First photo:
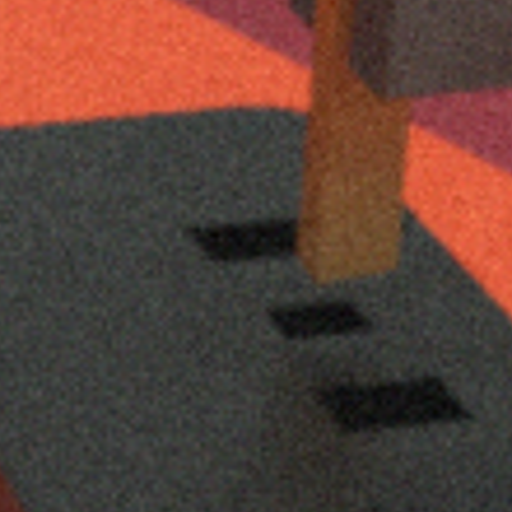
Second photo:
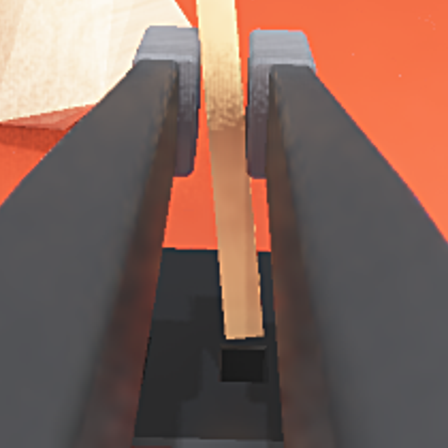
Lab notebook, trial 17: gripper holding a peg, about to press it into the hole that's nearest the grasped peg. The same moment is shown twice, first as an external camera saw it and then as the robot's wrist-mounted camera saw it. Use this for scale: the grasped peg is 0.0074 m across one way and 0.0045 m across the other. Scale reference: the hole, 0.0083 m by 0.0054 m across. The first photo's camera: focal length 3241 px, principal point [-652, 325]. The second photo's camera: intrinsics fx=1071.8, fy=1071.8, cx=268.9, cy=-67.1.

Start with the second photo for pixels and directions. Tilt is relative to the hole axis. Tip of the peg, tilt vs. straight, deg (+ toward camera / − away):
5°

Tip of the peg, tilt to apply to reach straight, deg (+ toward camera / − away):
-5°

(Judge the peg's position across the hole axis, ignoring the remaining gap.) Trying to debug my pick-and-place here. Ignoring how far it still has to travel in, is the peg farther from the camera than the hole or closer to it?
Closer

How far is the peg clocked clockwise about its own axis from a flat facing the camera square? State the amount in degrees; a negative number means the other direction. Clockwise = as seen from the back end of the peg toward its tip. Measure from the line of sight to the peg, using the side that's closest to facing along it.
2

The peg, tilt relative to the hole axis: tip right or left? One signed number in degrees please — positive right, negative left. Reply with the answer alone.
7
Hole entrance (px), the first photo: [321, 318]
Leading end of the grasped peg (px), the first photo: [346, 262]
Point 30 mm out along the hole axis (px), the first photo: [359, 12]
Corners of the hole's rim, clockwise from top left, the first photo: [266, 308], [354, 300], [377, 328], [288, 337]
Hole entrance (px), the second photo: [243, 363]
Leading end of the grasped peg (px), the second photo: [244, 325]
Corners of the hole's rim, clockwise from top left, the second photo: [222, 346], [264, 347], [265, 381], [220, 379]
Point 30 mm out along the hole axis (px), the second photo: [253, 127]
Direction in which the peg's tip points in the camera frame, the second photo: [0.09, 1.00, 0.01]
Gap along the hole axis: 6 mm
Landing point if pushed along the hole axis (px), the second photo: [242, 369]
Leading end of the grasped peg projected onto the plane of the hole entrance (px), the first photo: [339, 317]

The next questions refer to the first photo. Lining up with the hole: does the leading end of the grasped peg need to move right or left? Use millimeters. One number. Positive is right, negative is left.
-2

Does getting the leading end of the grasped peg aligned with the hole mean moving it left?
Yes
